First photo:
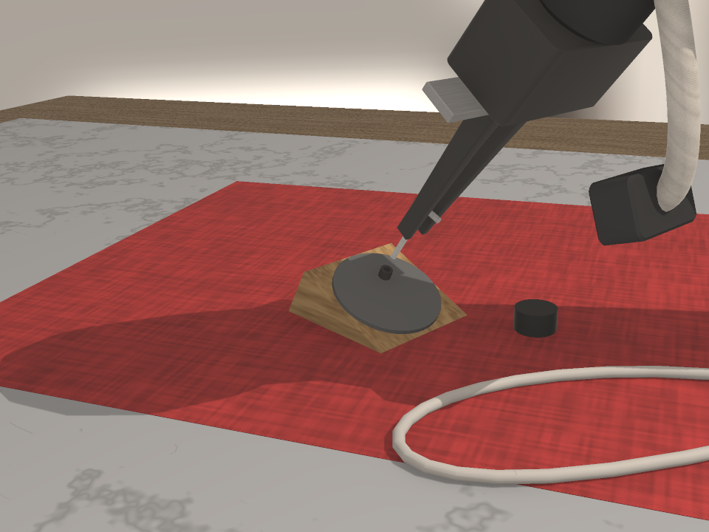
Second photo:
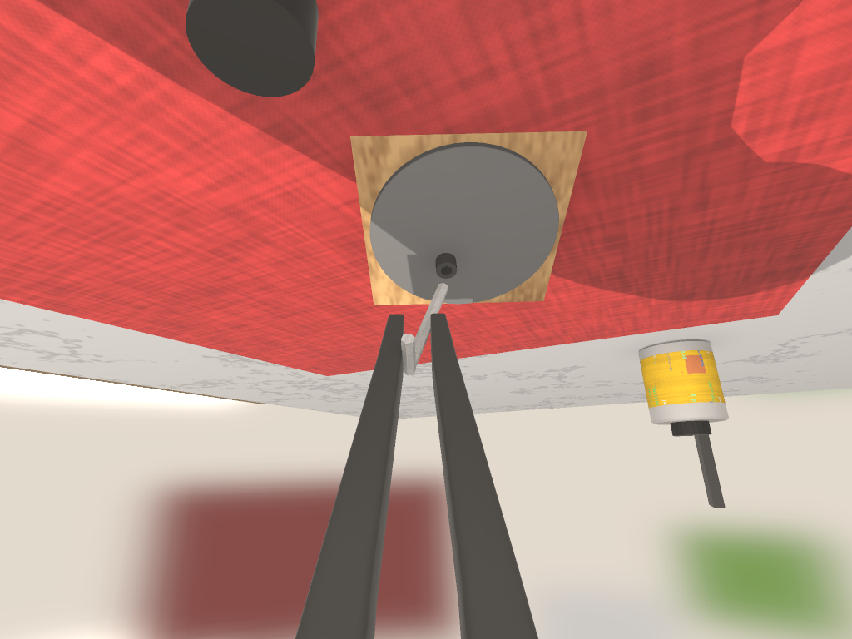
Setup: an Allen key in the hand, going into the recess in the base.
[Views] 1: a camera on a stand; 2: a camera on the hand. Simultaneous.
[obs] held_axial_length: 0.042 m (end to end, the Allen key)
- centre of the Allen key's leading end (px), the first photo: (392, 258)
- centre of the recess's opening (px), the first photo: (386, 269)
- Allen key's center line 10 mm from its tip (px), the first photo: (400, 245)
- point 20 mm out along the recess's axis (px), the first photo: (395, 246)
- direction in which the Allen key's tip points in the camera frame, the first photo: [-0.48, 0.79, 0.38]
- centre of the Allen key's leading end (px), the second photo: (443, 286)
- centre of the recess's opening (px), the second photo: (446, 270)
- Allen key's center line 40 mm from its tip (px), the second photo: (409, 366)
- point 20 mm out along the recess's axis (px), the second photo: (449, 306)
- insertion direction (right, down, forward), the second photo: [-0.02, -0.72, 0.70]
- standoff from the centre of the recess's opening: 9.2 mm
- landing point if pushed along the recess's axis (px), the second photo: (442, 270)
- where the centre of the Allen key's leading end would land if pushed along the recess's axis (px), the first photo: (388, 268)
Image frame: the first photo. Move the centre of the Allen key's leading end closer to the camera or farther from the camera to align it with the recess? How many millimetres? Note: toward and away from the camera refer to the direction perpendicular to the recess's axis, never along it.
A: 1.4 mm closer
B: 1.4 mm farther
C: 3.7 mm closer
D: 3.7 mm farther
A
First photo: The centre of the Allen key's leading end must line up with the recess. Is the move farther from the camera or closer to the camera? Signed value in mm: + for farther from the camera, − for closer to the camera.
-1.4
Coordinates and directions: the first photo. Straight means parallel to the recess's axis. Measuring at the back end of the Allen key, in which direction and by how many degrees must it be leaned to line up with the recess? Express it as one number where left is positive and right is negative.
+11°
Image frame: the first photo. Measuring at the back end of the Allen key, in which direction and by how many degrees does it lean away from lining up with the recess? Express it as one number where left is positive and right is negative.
-11°
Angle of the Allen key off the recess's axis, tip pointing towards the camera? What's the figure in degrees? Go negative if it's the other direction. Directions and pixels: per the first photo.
16
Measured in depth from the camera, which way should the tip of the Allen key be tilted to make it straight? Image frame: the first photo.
Away from the camera
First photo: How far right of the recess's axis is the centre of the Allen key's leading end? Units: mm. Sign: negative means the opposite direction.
0.9
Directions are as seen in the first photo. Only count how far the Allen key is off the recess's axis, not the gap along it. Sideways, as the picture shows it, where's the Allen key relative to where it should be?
Too far right
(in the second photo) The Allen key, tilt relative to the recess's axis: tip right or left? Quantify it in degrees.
right, 19°
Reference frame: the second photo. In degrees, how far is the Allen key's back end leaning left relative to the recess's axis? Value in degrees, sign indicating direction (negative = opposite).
19
